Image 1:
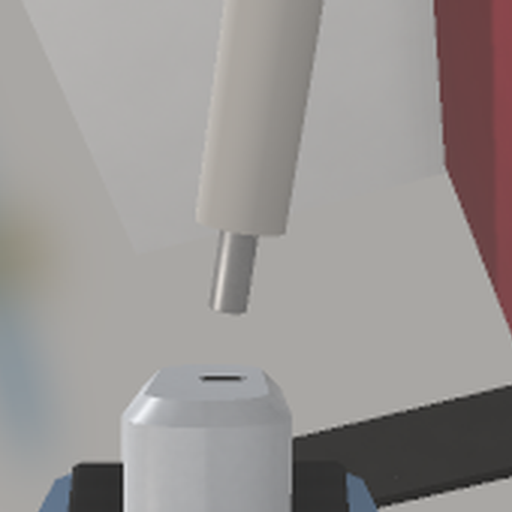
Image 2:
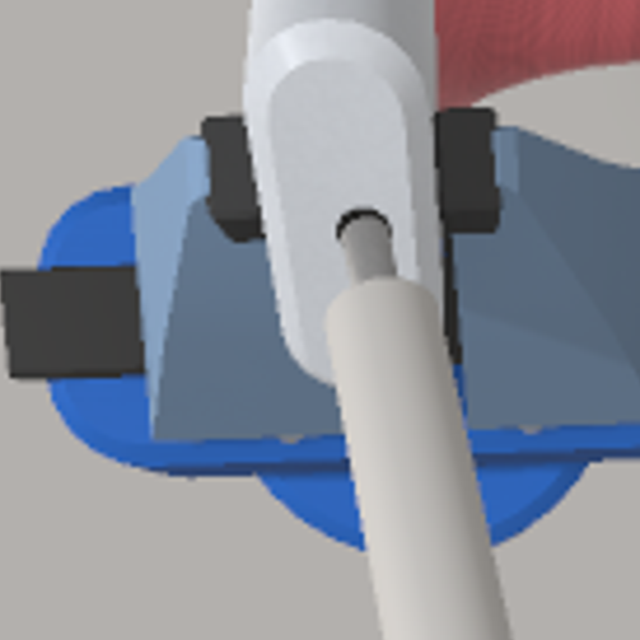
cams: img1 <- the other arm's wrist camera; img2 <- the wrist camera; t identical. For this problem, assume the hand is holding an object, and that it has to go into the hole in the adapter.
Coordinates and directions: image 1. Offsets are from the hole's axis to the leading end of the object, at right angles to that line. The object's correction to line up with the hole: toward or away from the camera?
Toward
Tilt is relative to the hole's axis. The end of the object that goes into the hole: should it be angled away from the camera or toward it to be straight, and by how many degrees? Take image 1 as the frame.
Toward the camera, 13°
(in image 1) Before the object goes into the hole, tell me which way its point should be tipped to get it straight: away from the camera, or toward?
Toward
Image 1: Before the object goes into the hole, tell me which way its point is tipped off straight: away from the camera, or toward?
Away
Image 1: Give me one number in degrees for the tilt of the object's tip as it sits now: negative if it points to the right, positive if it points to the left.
+8°
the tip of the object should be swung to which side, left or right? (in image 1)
right
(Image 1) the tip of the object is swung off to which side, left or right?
left
